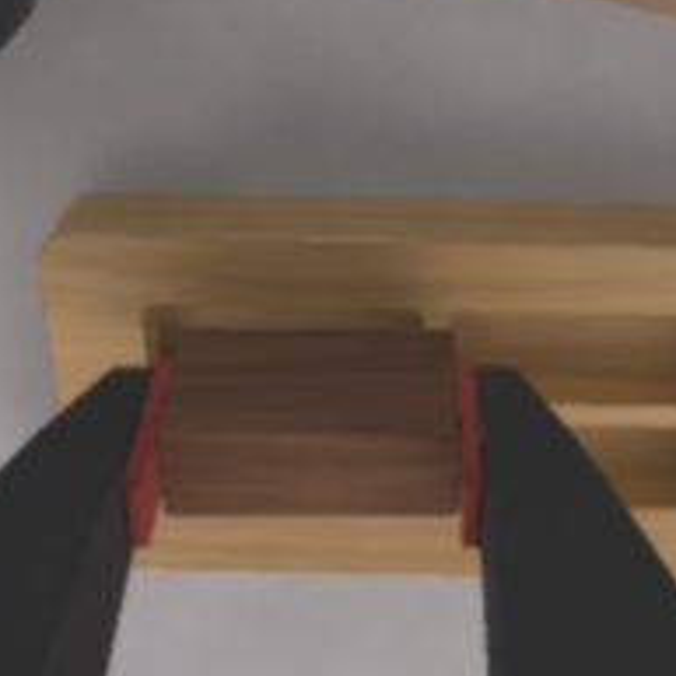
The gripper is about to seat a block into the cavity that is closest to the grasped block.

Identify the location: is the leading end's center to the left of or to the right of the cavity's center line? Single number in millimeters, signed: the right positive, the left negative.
+5
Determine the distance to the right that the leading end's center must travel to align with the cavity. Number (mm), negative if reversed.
-5
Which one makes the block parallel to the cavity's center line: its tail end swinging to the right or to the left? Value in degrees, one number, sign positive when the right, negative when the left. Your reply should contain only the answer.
-2
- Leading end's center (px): [320, 369]
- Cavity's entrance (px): [284, 354]
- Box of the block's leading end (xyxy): [182, 327, 454, 409]
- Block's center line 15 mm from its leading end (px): [313, 436]
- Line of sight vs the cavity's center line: 31°
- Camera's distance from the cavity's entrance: 17.8 cm
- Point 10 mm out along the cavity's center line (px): [275, 397]
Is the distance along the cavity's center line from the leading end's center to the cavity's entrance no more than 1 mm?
No
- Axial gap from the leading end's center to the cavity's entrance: 3 mm
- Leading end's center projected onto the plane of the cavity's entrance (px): [322, 354]
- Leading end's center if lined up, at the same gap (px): [281, 368]
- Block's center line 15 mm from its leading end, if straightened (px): [309, 437]
